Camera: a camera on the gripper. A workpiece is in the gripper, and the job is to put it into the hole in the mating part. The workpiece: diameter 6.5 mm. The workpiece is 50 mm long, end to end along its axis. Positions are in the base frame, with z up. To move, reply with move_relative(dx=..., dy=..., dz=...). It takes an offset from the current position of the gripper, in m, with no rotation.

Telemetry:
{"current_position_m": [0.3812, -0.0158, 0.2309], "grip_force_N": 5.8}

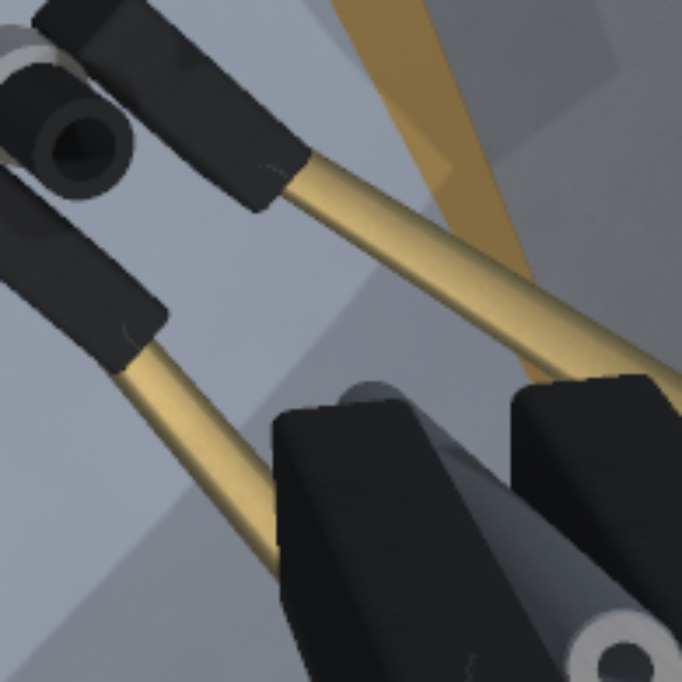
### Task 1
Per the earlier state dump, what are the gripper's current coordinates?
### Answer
[0.3812, -0.0158, 0.2309]
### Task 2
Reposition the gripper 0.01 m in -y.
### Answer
move_relative(dx=0.0000, dy=-0.0100, dz=0.0000)
